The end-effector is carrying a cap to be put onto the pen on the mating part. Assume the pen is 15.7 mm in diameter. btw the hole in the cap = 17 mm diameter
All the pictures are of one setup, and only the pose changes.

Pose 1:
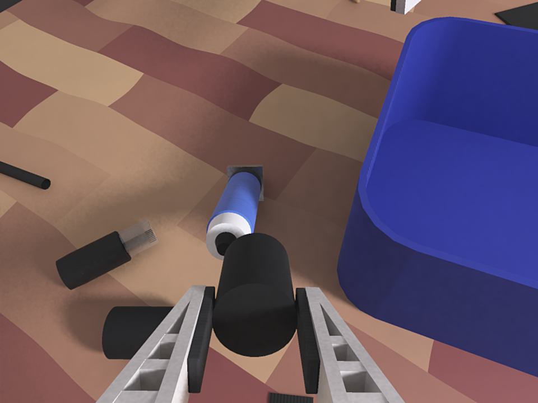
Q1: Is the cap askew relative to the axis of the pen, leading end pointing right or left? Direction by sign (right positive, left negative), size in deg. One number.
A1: -3
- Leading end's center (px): [256, 262]
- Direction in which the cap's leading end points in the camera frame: [-0.02, -0.30, 0.95]
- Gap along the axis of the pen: 3.3 mm

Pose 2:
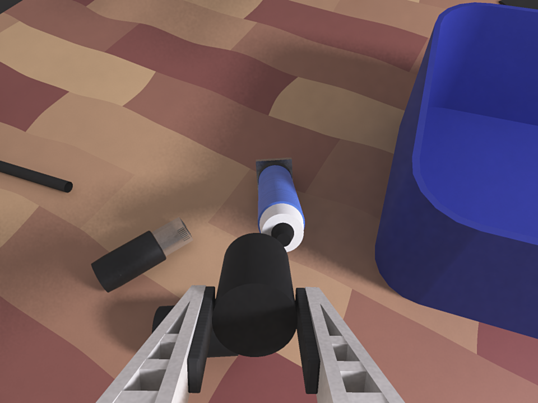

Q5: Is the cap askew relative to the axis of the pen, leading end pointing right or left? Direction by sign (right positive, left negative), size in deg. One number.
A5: 0

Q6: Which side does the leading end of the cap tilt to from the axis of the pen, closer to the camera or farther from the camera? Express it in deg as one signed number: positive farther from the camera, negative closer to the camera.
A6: 0
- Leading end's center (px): [256, 262]
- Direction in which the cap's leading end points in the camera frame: [-0.02, -0.30, 0.95]
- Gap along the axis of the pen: 2.9 mm

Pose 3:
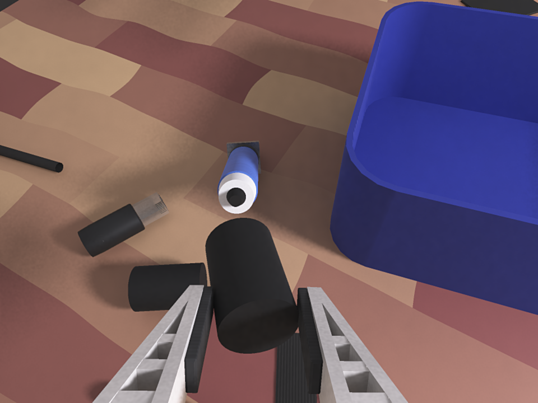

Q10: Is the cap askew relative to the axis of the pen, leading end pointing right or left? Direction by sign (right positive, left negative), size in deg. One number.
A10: -15

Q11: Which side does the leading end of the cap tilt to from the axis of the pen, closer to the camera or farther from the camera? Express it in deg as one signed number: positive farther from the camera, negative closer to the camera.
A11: -16
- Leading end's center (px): [238, 243]
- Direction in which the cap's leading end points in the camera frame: [-0.22, -0.57, 0.79]
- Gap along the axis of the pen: 31.0 mm

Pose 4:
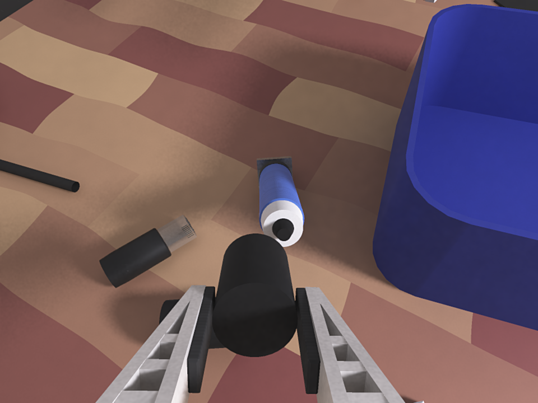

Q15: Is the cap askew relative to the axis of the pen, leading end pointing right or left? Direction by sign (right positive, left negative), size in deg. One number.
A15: -1

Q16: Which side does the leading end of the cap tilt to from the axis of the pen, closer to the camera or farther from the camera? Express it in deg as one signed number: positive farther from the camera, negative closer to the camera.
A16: +1
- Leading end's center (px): [255, 263]
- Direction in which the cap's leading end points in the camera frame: [-0.03, -0.29, 0.96]
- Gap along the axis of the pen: 9.5 mm

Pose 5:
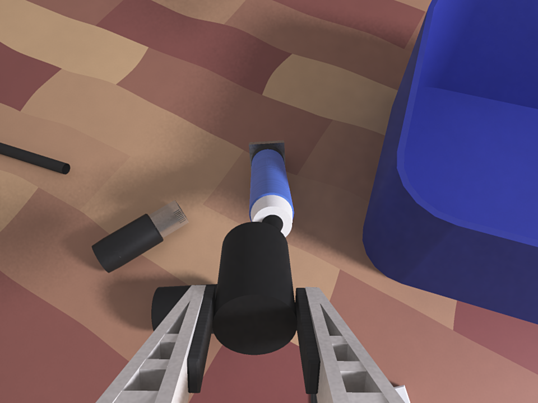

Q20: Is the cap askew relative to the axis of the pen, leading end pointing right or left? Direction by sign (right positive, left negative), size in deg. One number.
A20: 0

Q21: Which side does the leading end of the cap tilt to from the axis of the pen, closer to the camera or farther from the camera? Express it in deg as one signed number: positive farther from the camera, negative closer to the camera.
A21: -7
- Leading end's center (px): [255, 248]
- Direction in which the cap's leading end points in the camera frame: [-0.03, -0.50, 0.87]
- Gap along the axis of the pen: 11.4 mm

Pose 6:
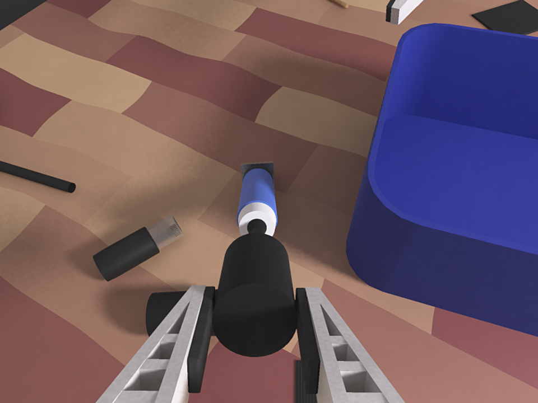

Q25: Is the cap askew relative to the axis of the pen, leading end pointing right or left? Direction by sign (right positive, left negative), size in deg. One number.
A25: 0

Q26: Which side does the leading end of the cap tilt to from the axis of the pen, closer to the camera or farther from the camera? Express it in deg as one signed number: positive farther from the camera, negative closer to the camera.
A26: 0
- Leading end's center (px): [256, 262]
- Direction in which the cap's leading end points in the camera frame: [-0.02, -0.30, 0.95]
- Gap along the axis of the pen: 24.5 mm

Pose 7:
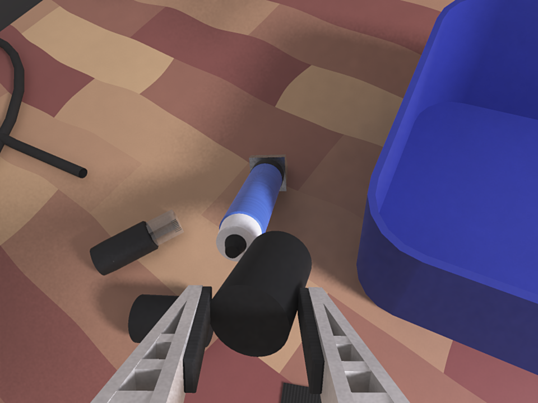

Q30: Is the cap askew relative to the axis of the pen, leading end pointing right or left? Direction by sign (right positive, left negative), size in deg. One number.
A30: +7
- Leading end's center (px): [279, 260]
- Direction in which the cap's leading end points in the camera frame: [0.27, -0.34, 0.90]
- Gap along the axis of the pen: 4.8 mm

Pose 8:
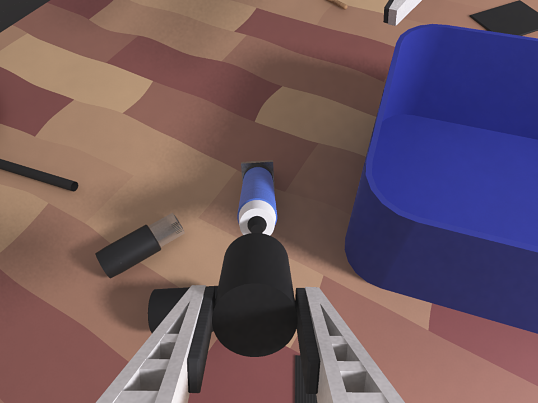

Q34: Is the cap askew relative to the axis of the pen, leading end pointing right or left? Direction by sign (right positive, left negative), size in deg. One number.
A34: 0

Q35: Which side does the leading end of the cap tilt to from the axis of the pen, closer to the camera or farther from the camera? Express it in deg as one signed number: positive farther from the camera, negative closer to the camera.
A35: 0
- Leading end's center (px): [256, 262]
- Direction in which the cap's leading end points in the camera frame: [-0.02, -0.30, 0.95]
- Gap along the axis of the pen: 27.8 mm
